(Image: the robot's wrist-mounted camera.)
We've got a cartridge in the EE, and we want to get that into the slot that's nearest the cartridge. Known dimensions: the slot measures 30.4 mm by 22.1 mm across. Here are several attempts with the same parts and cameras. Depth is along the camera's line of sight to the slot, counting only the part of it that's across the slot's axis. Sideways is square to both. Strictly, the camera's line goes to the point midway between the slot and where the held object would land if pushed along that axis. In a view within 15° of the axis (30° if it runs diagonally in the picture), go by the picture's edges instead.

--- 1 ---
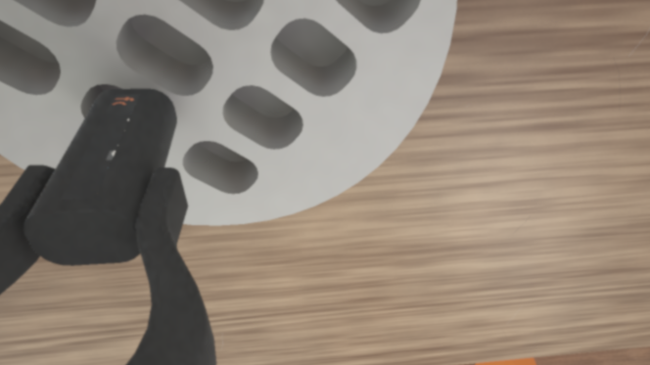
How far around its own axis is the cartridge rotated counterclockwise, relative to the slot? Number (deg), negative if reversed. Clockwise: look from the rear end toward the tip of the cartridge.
39

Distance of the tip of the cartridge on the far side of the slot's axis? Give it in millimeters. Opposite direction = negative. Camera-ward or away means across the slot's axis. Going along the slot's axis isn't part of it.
-6

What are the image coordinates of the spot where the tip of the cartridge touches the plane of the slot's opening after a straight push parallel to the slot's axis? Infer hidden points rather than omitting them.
[138, 110]

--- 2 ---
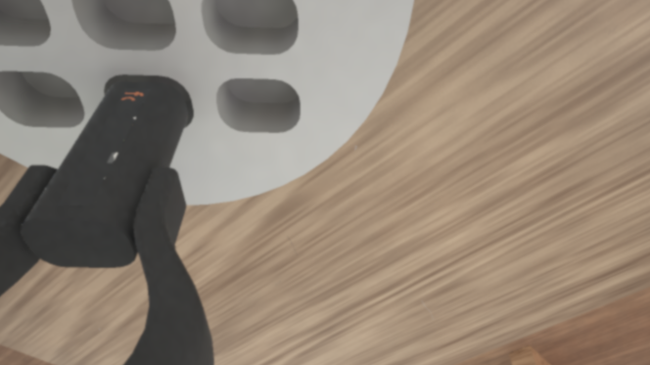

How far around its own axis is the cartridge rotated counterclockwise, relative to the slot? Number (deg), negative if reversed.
0

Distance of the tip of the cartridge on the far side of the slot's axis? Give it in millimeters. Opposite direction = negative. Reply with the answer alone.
0

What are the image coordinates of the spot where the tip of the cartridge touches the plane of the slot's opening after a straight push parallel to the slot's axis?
[149, 103]

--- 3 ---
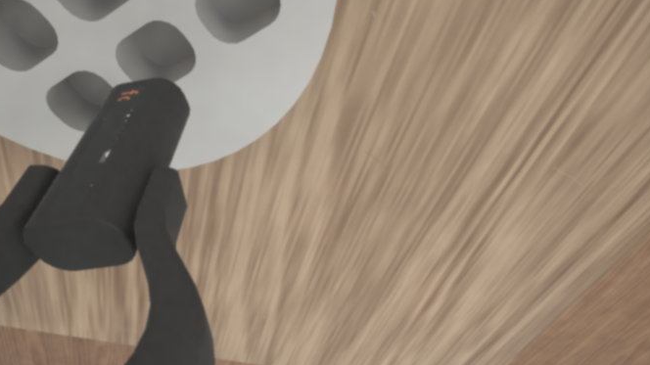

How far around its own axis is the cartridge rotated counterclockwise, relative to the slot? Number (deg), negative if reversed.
-19

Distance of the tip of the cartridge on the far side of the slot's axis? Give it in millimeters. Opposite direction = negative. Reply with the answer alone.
3

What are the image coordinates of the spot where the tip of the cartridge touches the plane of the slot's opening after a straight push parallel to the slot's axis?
[167, 74]

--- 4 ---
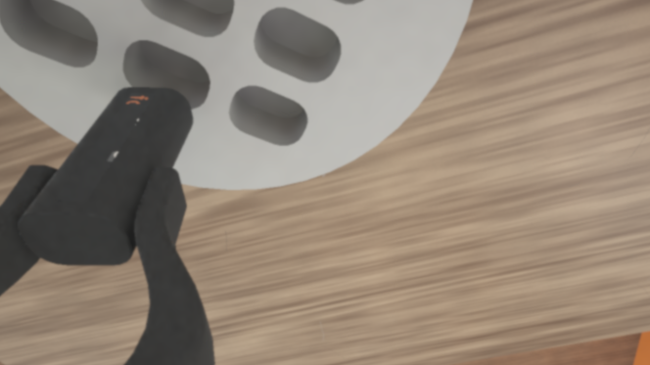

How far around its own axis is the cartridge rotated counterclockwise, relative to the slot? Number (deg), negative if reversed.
25

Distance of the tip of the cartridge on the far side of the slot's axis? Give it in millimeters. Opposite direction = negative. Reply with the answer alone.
9

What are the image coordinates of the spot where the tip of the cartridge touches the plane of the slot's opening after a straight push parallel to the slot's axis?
[162, 96]

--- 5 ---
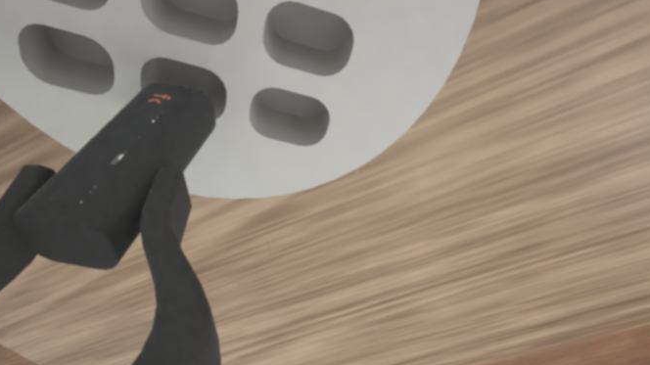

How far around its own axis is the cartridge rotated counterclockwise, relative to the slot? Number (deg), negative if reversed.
14

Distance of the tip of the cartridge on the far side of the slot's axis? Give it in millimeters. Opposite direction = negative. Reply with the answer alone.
3

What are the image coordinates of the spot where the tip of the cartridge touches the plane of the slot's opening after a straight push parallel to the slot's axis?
[183, 100]

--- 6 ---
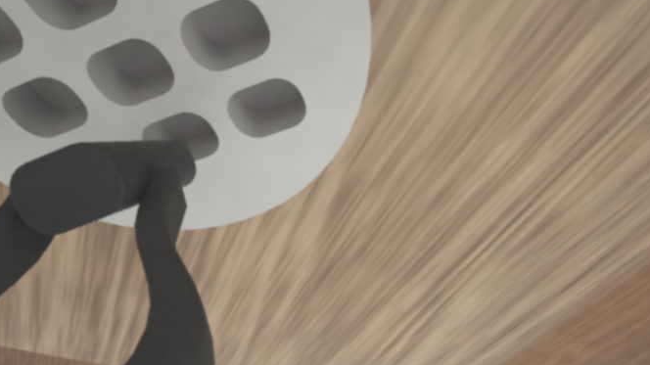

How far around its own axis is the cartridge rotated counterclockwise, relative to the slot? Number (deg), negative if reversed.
0

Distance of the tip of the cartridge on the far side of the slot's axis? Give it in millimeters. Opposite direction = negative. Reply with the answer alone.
4

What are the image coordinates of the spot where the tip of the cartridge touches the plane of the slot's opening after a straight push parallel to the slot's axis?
[170, 144]

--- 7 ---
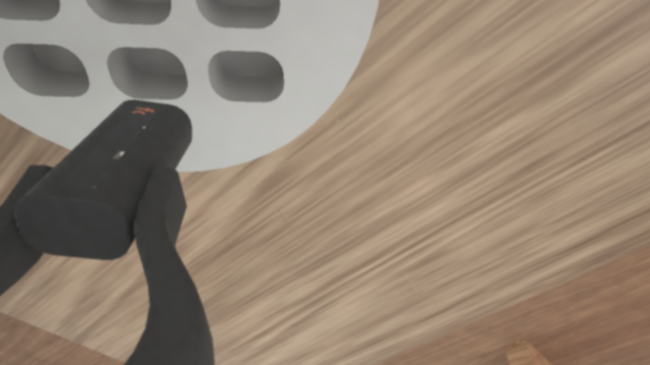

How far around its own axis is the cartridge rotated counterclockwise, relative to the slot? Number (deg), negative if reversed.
-6

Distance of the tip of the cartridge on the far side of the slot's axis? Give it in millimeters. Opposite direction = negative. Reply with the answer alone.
0

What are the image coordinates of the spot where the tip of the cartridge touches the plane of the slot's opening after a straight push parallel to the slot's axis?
[172, 88]

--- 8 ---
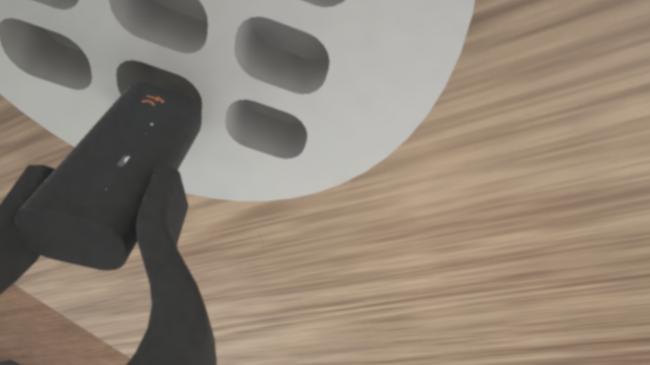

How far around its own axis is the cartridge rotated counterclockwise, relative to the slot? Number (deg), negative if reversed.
2

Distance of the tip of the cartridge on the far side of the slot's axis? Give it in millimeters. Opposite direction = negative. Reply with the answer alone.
4

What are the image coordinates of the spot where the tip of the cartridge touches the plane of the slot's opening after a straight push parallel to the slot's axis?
[166, 108]
